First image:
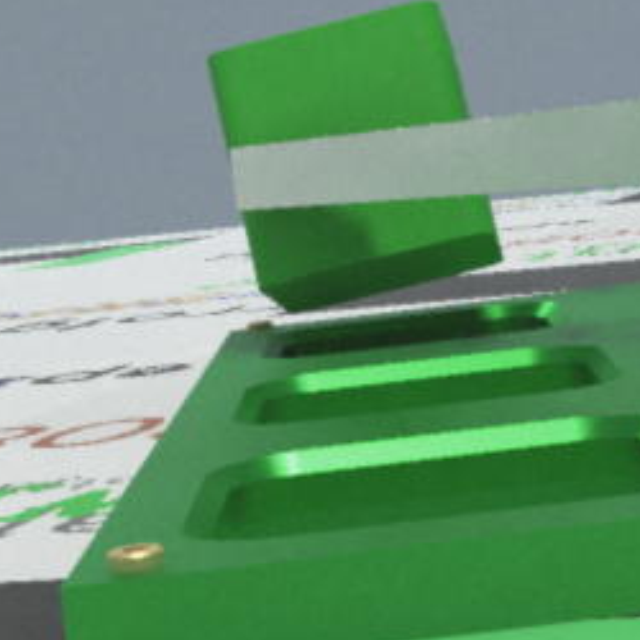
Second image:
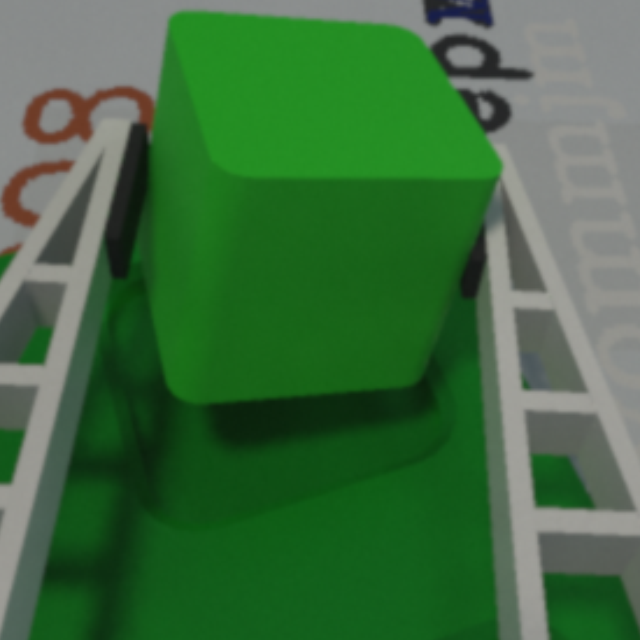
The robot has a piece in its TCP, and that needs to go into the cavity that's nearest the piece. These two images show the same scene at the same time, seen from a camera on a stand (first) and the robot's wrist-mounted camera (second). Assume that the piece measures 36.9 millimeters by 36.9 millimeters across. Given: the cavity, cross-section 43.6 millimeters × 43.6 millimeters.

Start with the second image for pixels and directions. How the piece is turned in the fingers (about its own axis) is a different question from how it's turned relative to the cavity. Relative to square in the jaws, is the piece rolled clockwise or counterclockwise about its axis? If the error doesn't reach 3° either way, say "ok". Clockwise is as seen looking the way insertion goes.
Counterclockwise

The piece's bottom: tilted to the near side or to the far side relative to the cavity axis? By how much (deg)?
10° to the near side

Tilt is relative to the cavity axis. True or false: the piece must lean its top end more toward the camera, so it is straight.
True

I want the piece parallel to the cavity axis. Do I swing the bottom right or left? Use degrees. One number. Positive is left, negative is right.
-10

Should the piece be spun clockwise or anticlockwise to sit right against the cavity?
anticlockwise

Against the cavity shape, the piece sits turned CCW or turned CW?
CW

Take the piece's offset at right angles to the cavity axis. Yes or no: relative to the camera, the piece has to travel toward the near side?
Yes
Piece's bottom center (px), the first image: (386, 274)
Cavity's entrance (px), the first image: (414, 328)
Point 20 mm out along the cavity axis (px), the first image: (400, 203)
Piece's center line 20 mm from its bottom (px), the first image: (358, 154)
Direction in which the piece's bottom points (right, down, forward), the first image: [0.23, 0.97, -0.11]
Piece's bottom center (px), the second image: (276, 299)
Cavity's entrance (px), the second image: (270, 355)
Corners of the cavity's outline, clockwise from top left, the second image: (96, 281), (354, 219), (459, 435), (160, 532)
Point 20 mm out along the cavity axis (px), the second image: (271, 273)
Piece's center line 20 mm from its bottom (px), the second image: (303, 193)
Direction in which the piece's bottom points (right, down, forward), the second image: [-0.25, 0.79, 0.56]
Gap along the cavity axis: 8.9 mm
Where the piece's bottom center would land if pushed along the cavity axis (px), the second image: (275, 333)
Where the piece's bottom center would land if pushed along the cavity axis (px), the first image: (392, 330)

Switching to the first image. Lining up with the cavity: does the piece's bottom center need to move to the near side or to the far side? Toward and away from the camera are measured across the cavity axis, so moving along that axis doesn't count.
Near side

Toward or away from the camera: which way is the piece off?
Away from the camera
